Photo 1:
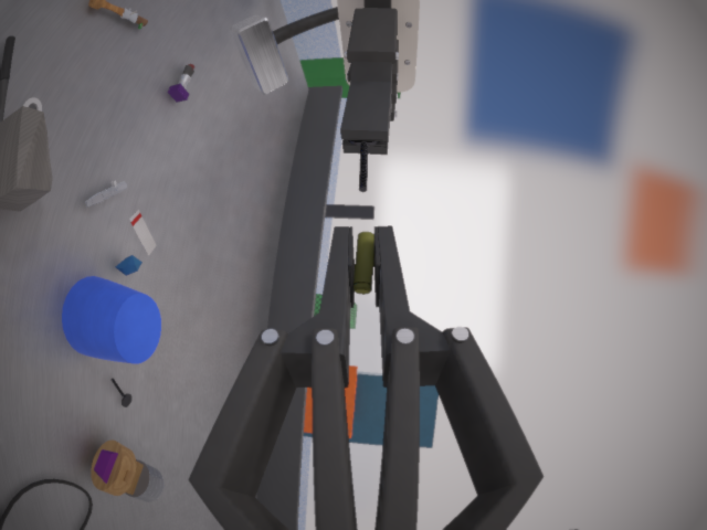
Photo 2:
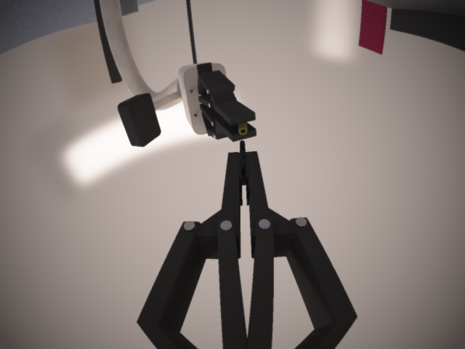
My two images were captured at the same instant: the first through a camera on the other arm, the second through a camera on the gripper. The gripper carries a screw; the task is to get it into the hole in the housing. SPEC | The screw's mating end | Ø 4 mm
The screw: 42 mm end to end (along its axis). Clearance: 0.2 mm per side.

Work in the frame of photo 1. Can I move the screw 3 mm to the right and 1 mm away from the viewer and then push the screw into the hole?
No. Swing the screw's back end 2° to the right, pivoting on its tip. Then make that move, and push it straight in.
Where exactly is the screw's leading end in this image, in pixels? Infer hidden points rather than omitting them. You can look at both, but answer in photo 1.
(362, 190)
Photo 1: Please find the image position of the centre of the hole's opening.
(366, 235)
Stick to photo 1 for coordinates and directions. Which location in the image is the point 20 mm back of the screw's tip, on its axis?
(363, 157)
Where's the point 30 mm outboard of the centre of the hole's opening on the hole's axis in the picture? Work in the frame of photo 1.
(370, 178)
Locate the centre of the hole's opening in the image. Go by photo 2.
(243, 131)
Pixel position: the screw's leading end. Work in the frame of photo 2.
(242, 142)
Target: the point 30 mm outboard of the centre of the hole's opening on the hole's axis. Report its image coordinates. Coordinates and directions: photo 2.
(244, 151)
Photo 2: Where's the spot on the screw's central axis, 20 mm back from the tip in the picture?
(242, 157)
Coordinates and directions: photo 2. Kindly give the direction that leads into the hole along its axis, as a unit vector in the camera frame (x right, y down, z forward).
[0.02, -0.65, 0.76]
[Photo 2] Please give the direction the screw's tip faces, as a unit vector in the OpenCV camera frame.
[0.02, -0.62, 0.78]
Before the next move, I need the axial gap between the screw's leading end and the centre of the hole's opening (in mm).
22
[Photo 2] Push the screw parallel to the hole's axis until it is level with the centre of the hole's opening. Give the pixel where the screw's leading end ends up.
(241, 128)
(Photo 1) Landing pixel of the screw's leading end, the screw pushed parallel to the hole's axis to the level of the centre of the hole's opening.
(359, 233)
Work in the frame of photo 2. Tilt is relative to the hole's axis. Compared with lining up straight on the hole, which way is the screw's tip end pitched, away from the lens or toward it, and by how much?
Away from the lens, 2°
